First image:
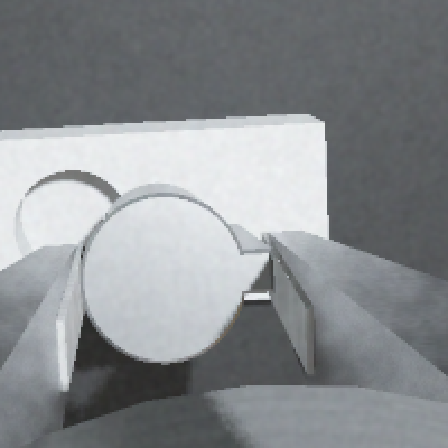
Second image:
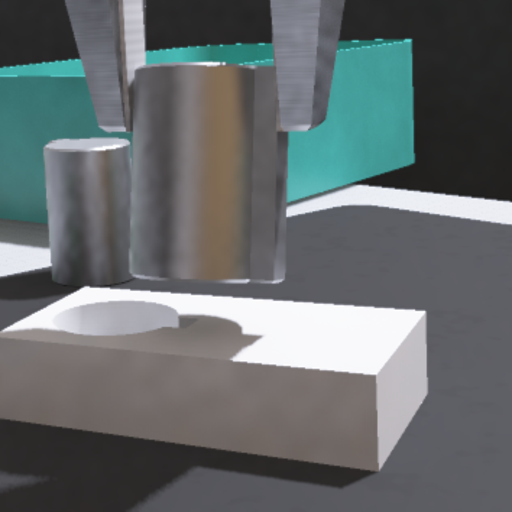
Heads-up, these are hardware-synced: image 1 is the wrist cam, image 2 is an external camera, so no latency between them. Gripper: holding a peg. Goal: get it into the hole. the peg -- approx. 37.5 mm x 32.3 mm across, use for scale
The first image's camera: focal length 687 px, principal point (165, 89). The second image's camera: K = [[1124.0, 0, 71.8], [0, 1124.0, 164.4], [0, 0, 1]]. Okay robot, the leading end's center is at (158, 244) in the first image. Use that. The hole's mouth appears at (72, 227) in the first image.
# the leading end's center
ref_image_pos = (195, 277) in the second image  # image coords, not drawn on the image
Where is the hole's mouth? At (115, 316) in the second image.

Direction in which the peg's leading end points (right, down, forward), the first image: [-0.03, 0.10, 0.99]
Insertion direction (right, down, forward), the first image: [-0.04, -0.08, 1.00]
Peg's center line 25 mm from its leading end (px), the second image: (197, 175)
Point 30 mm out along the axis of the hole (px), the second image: (108, 202)
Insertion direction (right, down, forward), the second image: [0.06, 0.99, 0.14]
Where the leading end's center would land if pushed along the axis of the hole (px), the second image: (197, 326)
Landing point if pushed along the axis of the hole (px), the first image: (157, 230)
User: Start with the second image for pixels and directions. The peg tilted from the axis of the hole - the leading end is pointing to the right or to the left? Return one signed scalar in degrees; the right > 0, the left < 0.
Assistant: -5
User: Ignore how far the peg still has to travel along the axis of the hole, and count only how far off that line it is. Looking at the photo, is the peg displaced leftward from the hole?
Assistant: No
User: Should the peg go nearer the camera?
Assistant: No
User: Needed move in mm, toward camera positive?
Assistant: -12.3 mm
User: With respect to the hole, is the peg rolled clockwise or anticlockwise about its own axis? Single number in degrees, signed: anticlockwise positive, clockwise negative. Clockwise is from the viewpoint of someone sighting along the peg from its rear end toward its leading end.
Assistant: 0
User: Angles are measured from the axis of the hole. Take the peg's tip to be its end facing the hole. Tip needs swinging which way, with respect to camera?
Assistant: Away from the camera.
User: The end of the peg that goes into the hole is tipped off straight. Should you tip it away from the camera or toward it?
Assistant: away
